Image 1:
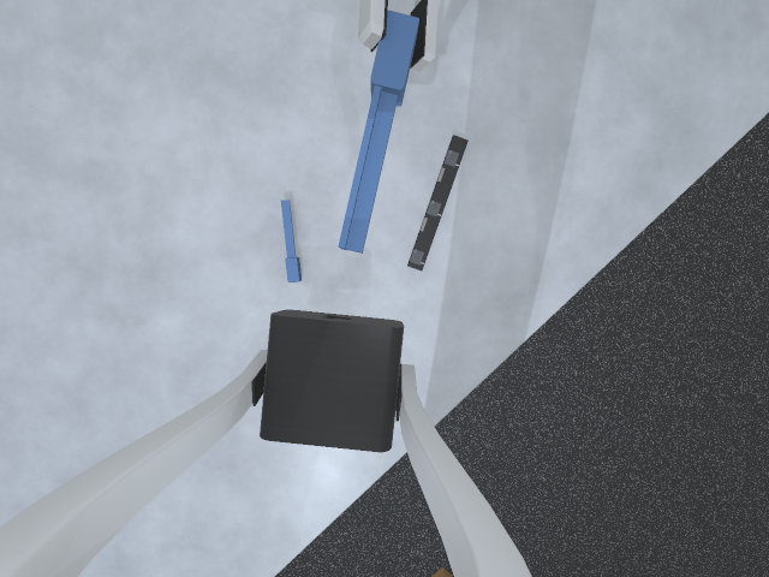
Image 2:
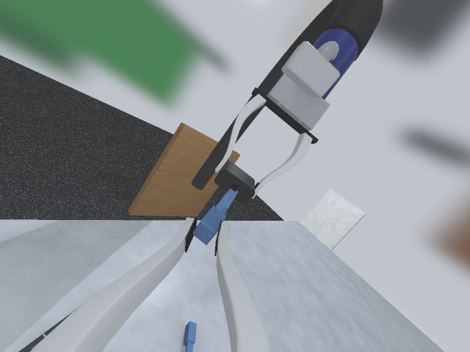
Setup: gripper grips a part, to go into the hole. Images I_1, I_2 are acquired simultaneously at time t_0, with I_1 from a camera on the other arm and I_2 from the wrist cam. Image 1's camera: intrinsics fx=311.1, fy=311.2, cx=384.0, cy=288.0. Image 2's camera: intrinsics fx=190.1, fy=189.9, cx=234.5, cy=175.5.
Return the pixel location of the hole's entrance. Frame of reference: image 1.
(337, 317)
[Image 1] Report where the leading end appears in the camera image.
(351, 250)
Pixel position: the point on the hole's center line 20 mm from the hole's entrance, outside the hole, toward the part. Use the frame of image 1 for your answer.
(342, 265)
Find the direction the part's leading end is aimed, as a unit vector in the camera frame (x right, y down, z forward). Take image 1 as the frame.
[-0.22, 0.97, 0.01]
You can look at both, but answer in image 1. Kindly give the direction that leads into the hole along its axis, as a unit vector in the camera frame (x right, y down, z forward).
[-0.10, 0.99, 0.02]
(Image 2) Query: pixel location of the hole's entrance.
(235, 187)
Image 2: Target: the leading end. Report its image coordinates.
(232, 192)
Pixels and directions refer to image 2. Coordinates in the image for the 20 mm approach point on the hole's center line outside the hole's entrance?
(233, 193)
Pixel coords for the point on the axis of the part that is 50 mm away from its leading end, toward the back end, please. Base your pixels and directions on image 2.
(219, 211)
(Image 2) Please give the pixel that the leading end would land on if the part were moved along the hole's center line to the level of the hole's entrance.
(234, 184)
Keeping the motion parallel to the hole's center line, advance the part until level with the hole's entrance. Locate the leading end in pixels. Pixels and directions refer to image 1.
(344, 319)
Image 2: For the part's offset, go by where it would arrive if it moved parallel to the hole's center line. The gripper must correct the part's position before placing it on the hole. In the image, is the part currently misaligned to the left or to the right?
To the left
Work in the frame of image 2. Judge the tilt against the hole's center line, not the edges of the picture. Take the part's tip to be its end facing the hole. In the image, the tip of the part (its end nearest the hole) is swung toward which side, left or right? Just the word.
right
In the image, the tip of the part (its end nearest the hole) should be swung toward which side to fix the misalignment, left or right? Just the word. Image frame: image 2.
left
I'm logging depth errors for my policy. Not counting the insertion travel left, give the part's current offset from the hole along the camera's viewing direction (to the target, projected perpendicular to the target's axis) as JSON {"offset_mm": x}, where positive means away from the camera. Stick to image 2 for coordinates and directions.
{"offset_mm": -4.0}
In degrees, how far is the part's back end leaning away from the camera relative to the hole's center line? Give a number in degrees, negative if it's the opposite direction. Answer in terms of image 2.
-2
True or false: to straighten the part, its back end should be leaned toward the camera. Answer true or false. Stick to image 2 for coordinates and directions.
false
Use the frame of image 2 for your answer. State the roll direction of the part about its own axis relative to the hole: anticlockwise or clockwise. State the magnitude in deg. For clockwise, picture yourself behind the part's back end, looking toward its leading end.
Hard to tell from this view: somewhere between 23 degrees clockwise and 11 degrees anticlockwise. I'd look again from closer, or from another side.
